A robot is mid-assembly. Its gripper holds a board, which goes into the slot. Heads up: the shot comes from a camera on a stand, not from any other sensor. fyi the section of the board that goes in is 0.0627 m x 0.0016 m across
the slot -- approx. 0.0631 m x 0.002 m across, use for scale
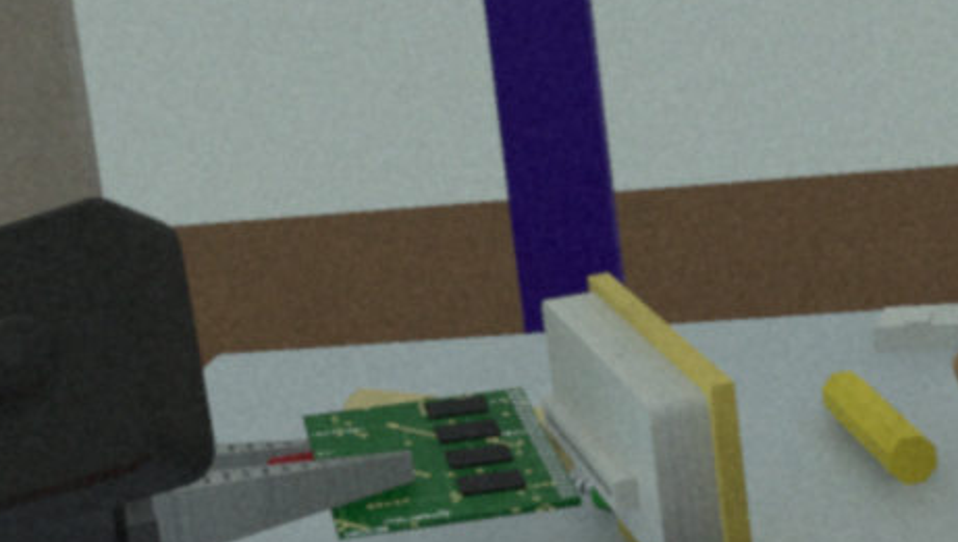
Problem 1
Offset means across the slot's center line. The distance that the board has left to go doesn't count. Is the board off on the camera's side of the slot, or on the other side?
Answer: the other side

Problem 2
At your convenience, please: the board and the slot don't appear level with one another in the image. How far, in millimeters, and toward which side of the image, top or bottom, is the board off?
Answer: Toward the top, 3.0 mm

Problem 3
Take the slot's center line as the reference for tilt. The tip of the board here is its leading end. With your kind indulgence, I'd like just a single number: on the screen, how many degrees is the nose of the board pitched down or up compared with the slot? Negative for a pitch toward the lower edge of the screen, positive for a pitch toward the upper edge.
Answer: -3°
